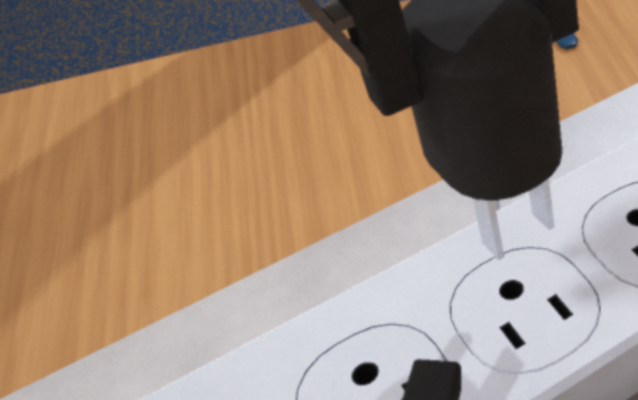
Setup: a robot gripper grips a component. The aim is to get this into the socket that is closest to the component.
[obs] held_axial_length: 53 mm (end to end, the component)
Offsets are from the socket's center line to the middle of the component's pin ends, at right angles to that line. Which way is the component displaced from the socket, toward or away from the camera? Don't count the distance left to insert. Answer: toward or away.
away

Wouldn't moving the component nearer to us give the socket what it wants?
Yes

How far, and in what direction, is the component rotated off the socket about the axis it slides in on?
3 degrees counterclockwise

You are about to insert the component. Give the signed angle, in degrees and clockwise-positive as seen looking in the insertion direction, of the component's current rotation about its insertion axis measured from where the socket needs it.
-3°

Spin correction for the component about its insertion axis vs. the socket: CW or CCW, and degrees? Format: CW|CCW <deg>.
CW 3
